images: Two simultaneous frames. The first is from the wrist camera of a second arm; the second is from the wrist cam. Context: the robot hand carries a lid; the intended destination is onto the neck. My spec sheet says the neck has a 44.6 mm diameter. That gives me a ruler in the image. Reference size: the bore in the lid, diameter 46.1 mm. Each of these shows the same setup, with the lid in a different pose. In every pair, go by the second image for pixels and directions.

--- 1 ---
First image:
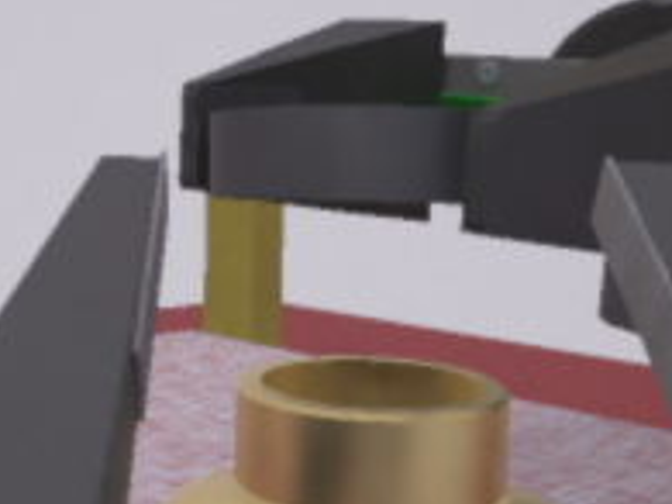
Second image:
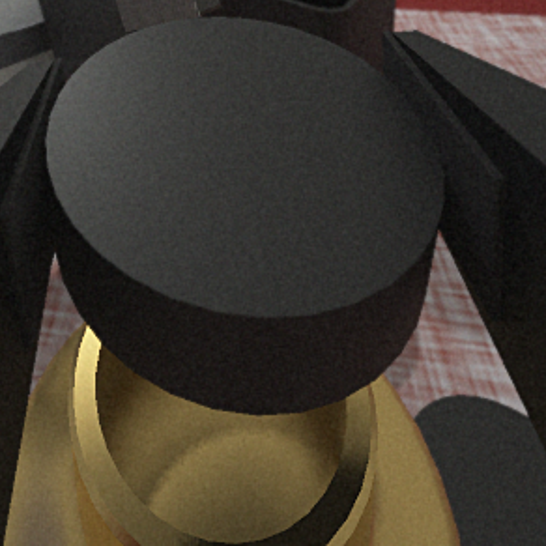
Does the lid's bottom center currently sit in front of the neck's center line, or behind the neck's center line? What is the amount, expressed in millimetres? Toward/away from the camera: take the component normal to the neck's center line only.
1.8 mm behind
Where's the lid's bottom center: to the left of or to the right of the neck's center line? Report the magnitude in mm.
2.1 mm right
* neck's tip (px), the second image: (217, 369)

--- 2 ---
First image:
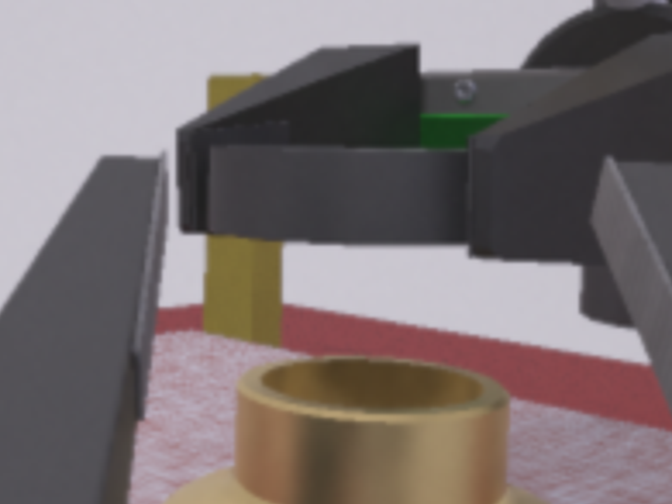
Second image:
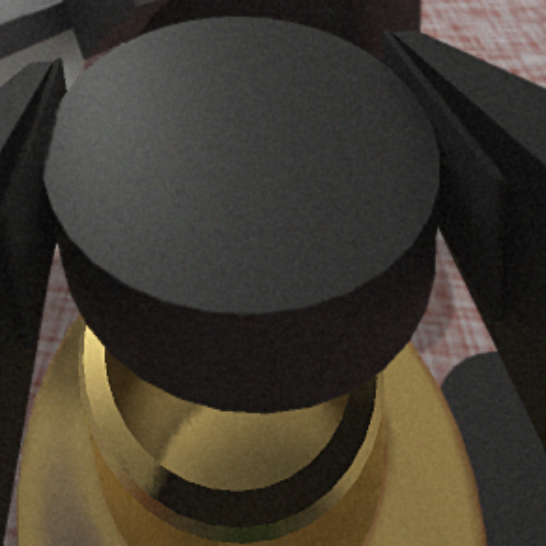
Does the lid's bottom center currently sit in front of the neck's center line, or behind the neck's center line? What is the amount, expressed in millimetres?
0.0 mm
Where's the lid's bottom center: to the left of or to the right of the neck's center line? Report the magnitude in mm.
3.6 mm right
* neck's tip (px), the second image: (224, 327)

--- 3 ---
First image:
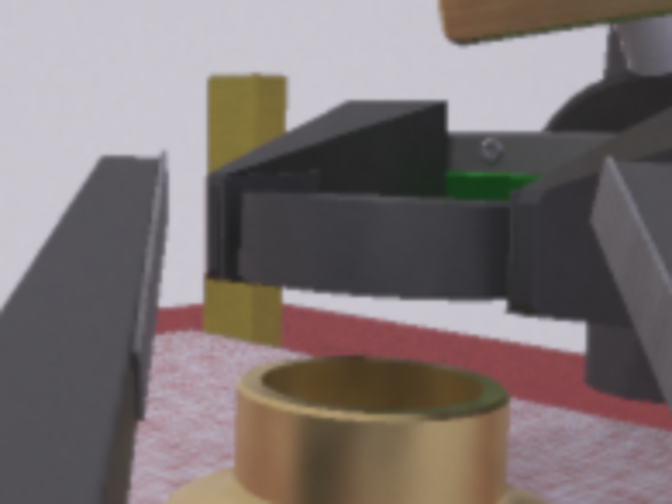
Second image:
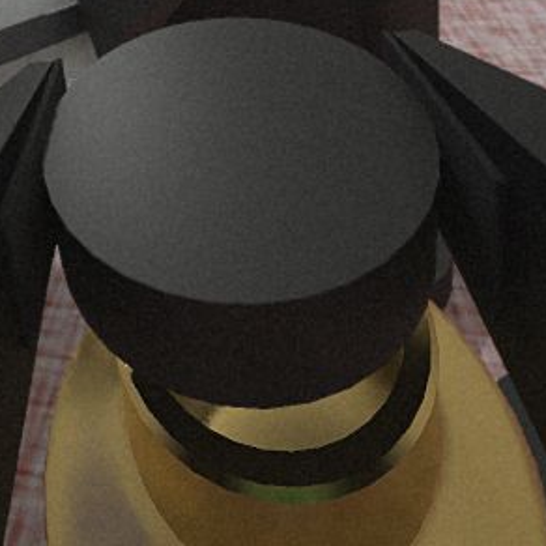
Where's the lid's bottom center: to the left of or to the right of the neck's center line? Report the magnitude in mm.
2.8 mm left
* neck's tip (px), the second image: (265, 294)

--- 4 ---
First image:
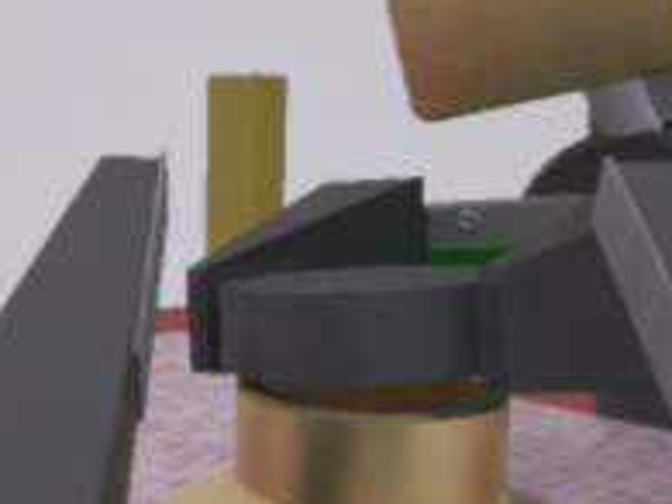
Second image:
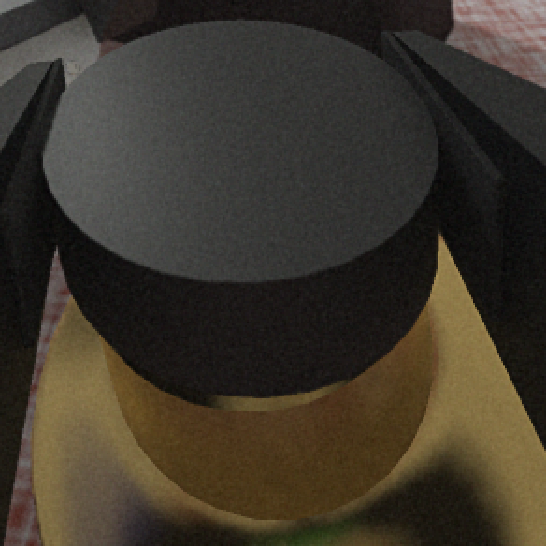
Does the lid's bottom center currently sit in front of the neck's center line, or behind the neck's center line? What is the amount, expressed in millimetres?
0.0 mm
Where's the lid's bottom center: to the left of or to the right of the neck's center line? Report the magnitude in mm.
0.0 mm
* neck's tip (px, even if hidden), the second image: (241, 219)

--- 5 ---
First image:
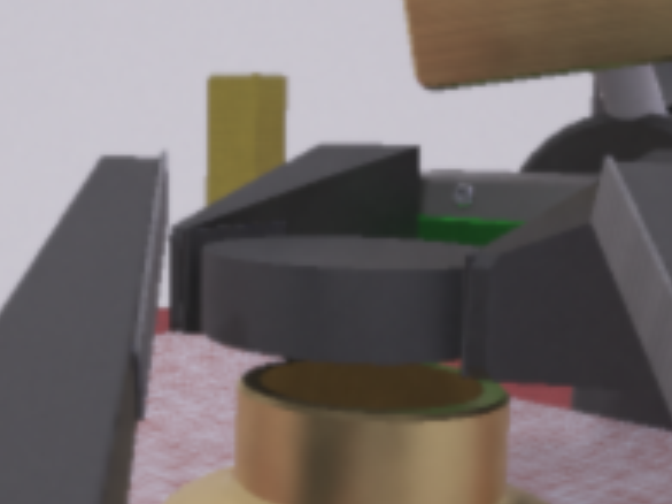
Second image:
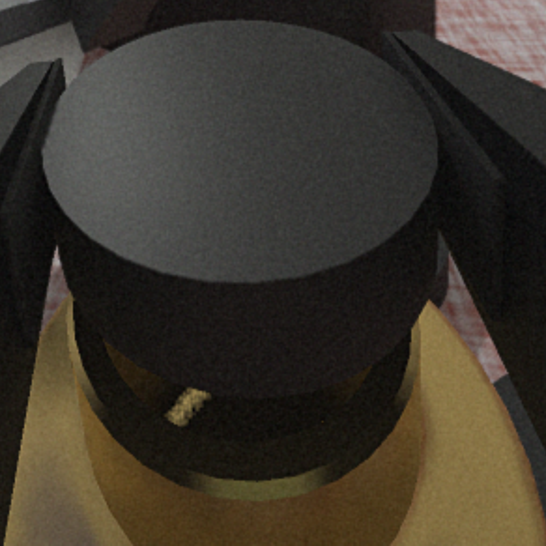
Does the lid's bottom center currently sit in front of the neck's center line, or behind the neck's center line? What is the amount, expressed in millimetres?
4.2 mm behind
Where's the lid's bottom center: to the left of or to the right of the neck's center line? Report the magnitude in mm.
1.4 mm right
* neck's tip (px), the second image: (233, 275)

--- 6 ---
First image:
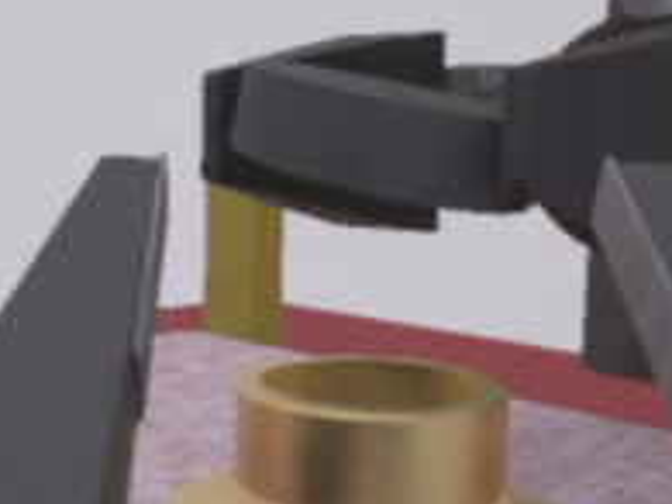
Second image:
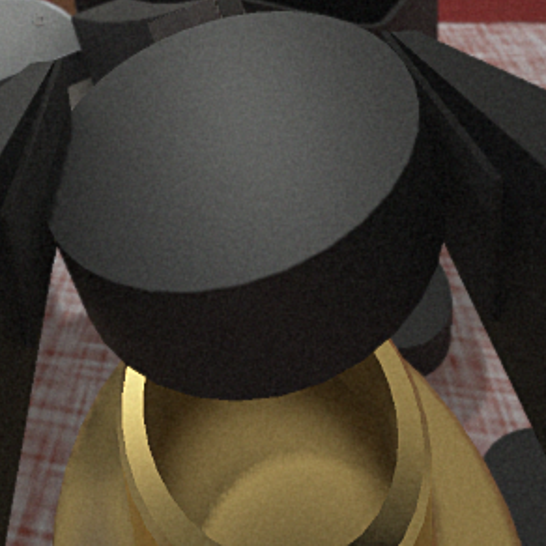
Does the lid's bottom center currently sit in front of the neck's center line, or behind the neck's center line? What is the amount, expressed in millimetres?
0.0 mm
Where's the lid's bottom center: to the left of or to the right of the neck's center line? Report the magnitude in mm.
0.0 mm
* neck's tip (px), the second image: (264, 390)
